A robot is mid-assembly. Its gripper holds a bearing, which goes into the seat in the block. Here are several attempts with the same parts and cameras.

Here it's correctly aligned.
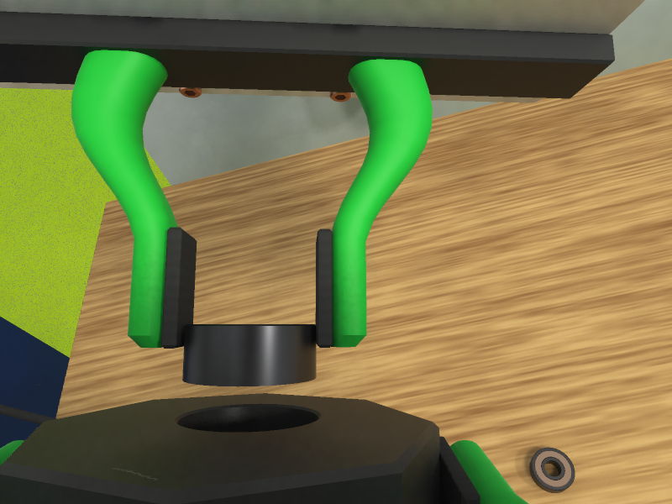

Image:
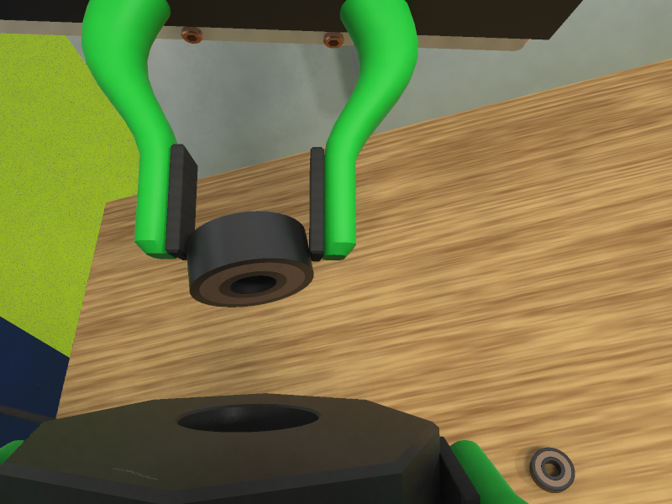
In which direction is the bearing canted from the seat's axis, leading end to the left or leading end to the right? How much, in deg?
right, 9 degrees
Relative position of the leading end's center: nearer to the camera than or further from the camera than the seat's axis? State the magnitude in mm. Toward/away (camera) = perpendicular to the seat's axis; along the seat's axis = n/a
further, 2.5 mm
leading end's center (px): x=253, y=285
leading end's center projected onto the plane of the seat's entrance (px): x=250, y=413
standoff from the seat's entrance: 22.4 mm

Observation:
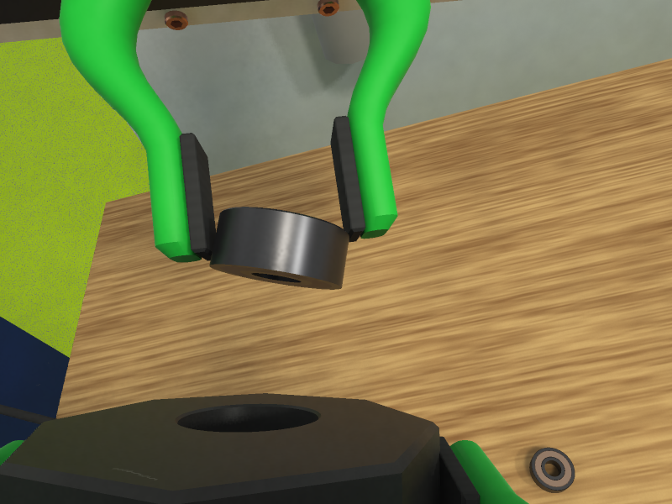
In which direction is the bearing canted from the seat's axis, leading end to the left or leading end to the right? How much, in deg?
left, 9 degrees
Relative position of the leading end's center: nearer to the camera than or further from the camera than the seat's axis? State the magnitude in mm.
nearer, 4.3 mm
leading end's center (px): x=276, y=277
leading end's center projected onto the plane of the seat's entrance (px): x=273, y=420
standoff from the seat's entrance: 23.2 mm

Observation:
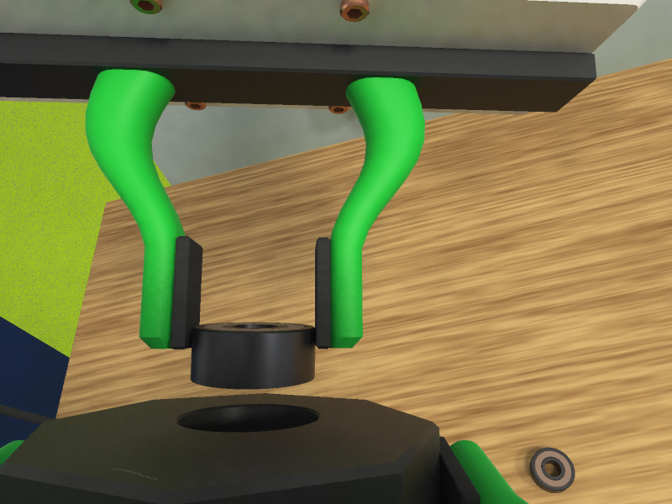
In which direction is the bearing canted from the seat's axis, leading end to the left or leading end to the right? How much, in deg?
0 degrees
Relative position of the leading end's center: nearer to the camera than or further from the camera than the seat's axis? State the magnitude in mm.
further, 5.7 mm
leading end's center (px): x=253, y=376
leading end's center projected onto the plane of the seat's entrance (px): x=253, y=409
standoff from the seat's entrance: 5.9 mm

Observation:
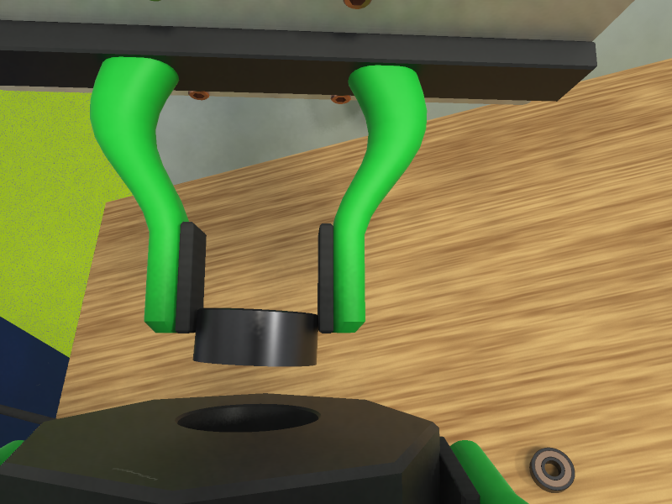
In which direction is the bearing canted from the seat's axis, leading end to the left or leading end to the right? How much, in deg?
left, 3 degrees
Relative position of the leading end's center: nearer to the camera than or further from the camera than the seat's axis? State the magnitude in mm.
further, 5.6 mm
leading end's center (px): x=255, y=361
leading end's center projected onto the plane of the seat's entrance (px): x=254, y=409
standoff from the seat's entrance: 8.5 mm

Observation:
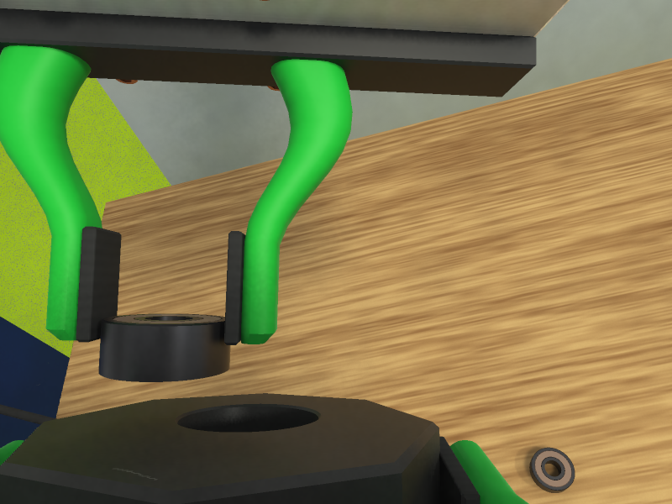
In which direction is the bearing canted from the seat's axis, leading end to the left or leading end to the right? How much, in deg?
0 degrees
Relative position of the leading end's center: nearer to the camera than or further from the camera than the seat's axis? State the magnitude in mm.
further, 8.9 mm
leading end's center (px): x=167, y=368
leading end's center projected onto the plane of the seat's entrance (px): x=164, y=410
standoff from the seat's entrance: 7.4 mm

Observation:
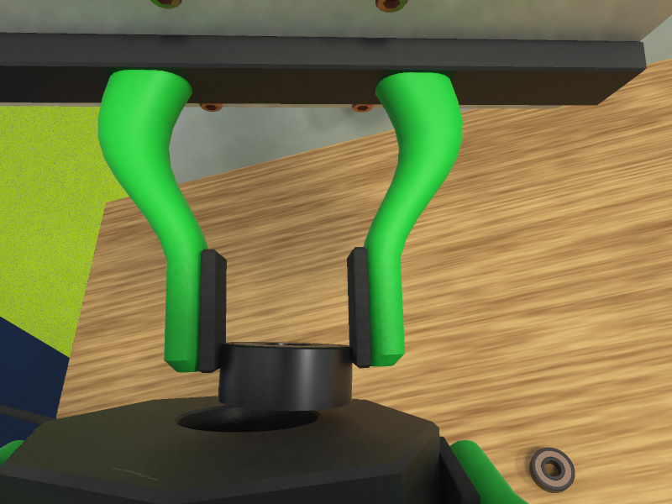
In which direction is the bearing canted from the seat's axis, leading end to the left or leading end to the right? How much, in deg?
left, 2 degrees
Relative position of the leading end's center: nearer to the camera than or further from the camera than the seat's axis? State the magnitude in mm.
nearer, 1.2 mm
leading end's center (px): x=285, y=399
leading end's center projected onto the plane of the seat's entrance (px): x=285, y=416
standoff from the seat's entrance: 2.8 mm

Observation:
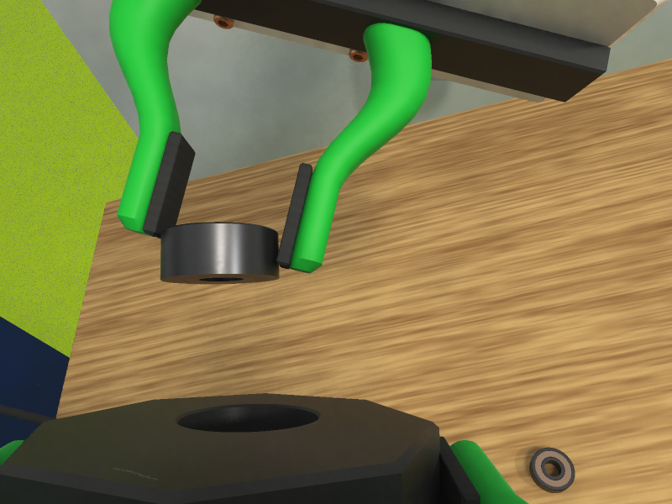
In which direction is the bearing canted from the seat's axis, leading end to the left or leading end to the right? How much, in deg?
right, 2 degrees
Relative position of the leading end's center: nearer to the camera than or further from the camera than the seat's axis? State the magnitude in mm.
further, 9.4 mm
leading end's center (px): x=221, y=279
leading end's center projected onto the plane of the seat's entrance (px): x=216, y=407
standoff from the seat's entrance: 24.0 mm
